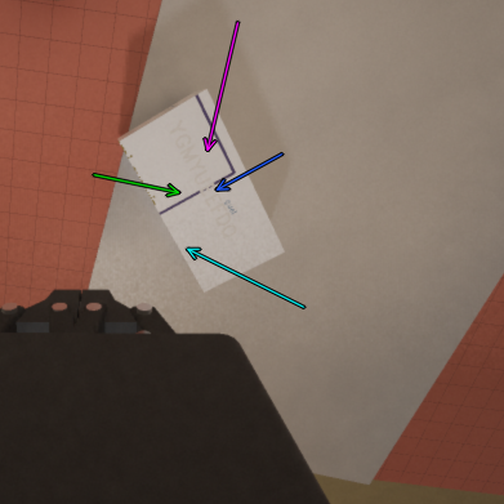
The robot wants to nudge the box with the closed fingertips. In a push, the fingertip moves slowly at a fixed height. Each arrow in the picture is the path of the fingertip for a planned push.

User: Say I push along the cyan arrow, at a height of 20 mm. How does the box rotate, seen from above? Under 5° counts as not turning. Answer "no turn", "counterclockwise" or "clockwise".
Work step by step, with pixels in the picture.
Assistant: The push goes from (303, 307) to (188, 249).
In the picture, it goes mostly left.
The center of mass is at (199, 193). Projected to the push's height, it's at (203, 197).
The push's line passes below the center of mass.
Pushing left, below the center of mass, turns it clockwise.
Answer: clockwise
